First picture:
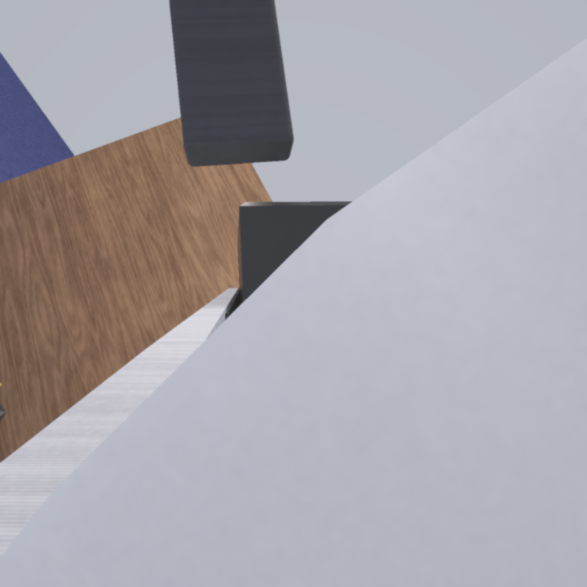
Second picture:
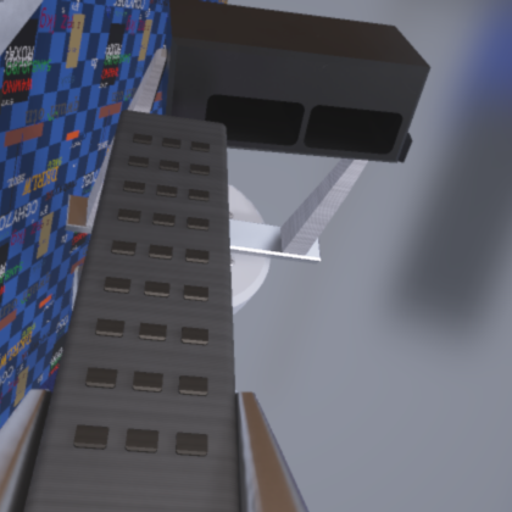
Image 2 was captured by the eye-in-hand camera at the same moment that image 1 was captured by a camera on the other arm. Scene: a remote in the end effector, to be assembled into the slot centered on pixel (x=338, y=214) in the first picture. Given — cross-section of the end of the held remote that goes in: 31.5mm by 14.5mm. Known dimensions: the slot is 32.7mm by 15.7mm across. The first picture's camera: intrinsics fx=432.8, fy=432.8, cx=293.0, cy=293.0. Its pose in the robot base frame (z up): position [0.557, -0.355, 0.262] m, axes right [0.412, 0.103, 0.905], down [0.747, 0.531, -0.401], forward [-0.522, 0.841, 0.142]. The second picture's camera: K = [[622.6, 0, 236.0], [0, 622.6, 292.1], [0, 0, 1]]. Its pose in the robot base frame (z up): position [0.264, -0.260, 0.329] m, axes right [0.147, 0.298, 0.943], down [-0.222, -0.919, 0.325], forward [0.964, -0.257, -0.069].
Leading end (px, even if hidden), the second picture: (171, 137)
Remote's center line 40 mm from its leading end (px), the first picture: (225, 33)

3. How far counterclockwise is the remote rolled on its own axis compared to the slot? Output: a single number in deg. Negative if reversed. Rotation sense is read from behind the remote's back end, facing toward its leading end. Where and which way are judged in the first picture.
-1

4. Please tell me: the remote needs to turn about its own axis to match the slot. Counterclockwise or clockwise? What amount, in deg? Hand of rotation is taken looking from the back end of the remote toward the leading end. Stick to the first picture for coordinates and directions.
Counterclockwise, 1°

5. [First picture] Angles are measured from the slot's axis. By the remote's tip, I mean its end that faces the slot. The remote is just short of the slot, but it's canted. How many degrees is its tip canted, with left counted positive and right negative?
-4°

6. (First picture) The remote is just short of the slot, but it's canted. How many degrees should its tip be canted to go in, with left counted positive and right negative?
+4°
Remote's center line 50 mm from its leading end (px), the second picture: (161, 237)
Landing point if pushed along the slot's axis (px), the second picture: (170, 109)
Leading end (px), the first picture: (240, 153)

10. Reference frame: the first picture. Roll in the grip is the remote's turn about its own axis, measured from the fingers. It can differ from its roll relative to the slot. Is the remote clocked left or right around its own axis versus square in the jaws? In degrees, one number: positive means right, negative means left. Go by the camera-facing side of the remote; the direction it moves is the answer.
-6

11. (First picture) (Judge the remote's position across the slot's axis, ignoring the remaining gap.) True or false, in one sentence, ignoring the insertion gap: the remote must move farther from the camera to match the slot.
True, it must move farther from the camera.

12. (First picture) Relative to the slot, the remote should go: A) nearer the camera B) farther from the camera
B
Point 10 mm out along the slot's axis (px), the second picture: (257, 134)

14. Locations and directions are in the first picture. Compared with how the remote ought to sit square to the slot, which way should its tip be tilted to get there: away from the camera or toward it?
Toward it

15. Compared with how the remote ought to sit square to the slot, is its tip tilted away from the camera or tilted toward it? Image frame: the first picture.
Away from the camera
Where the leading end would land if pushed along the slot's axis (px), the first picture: (242, 217)
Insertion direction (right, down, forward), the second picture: [-0.10, -0.66, 0.75]
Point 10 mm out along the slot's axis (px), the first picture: (335, 182)
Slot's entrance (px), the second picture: (254, 120)
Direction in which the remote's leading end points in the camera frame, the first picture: [0.13, 0.98, -0.14]
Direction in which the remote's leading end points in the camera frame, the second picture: [-0.03, -0.67, 0.74]
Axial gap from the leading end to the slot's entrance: 20 mm

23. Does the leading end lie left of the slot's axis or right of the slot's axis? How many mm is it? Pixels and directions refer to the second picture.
Left, 26 mm

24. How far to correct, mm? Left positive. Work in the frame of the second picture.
-26 mm
